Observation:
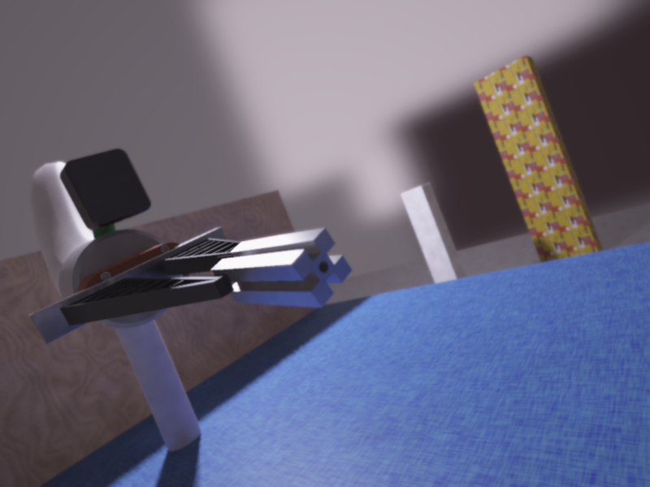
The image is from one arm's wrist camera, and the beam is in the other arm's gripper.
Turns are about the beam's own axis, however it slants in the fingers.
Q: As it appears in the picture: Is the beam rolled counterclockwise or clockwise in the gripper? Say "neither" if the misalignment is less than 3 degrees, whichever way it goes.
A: Counterclockwise

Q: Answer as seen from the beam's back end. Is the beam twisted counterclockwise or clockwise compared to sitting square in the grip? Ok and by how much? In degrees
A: Clockwise, 13 degrees
